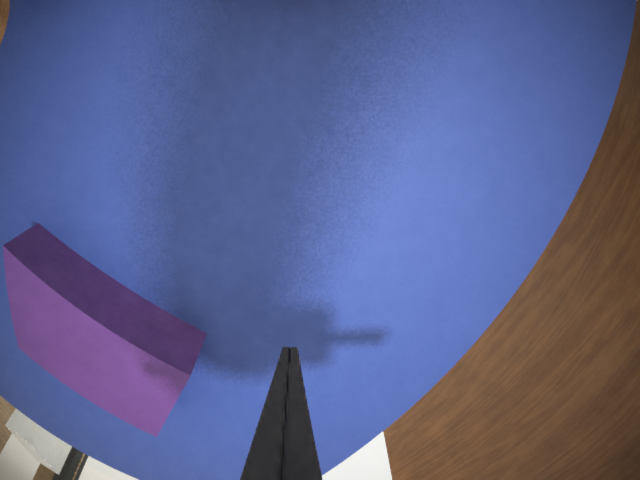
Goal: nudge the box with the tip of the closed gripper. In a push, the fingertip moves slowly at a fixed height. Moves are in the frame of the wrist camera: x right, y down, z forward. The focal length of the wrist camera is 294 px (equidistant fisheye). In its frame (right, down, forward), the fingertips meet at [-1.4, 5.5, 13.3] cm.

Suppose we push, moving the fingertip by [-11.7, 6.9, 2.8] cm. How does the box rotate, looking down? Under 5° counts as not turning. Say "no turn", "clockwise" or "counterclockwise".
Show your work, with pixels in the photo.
The push goes from [290, 354] to [140, 409].
In the photo, it goes mostly left.
The center of mass is at [91, 345].
The push's line passes below the center of mass.
Pushing left, below the center of mass, turns it clockwise.
Answer: clockwise
